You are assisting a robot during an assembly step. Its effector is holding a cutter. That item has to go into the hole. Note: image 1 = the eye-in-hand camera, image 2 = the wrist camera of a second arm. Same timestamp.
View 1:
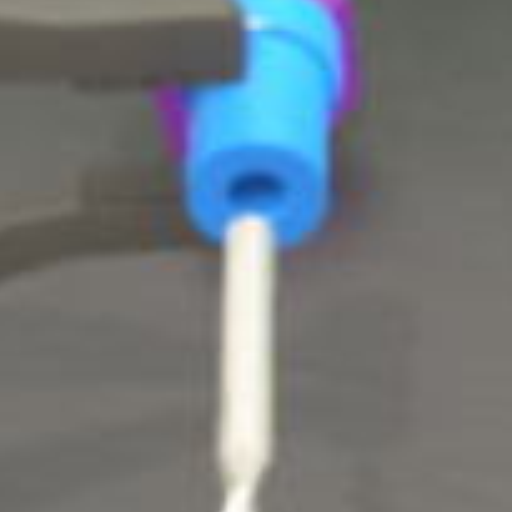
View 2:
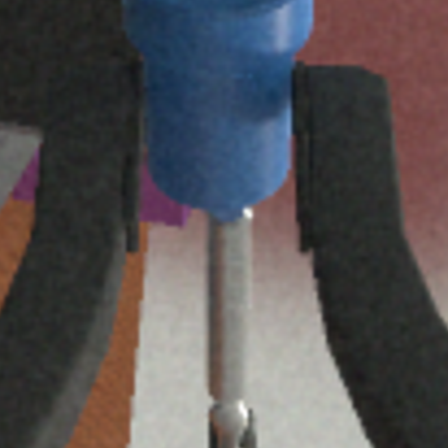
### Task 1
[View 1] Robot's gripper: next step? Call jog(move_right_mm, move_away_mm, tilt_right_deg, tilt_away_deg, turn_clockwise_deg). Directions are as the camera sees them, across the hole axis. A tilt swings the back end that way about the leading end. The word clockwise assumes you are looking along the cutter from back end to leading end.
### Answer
jog(0.5, 1.1, 0, 0, 0)
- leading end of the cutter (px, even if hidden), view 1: [250, 231]
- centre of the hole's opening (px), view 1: [256, 198]
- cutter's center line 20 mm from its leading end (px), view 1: [245, 387]
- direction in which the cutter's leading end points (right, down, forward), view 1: [0.03, -0.79, 0.62]
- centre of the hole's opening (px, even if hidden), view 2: [217, 159]
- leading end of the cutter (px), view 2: [229, 208]
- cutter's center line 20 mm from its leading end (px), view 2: [227, 340]
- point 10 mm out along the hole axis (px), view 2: [217, 232]
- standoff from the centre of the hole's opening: 6.1 mm
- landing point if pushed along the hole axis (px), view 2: [229, 163]
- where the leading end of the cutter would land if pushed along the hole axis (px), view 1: [251, 189]
